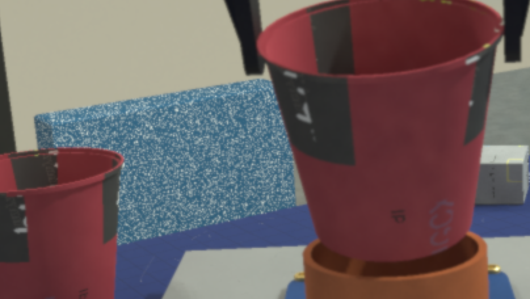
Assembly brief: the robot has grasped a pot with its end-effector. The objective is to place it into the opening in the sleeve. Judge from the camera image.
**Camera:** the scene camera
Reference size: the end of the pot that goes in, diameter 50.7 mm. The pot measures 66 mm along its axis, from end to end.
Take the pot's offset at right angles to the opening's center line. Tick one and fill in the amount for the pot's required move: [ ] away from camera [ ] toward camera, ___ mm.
Toward camera, 3.2 mm
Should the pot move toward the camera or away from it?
toward
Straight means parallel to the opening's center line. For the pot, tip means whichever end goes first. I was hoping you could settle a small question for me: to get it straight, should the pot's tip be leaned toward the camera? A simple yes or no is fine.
Yes
